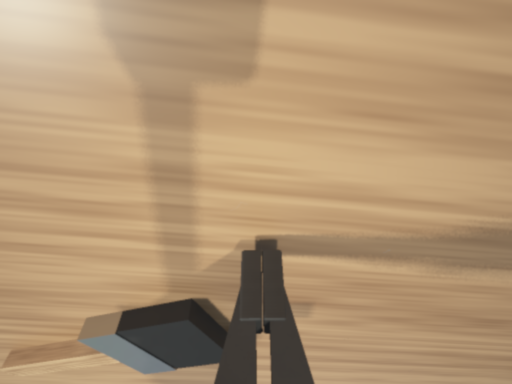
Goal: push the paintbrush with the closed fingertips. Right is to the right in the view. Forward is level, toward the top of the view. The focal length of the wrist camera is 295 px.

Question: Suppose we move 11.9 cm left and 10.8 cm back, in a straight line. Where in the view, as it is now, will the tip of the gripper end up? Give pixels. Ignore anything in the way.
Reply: (81, 352)

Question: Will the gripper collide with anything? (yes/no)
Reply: yes

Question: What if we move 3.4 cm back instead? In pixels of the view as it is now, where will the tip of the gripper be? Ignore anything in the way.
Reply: (261, 298)

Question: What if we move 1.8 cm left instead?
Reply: (218, 259)

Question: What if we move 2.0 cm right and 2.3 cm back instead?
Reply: (302, 287)

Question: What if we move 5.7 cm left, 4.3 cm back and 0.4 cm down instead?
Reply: (152, 299)
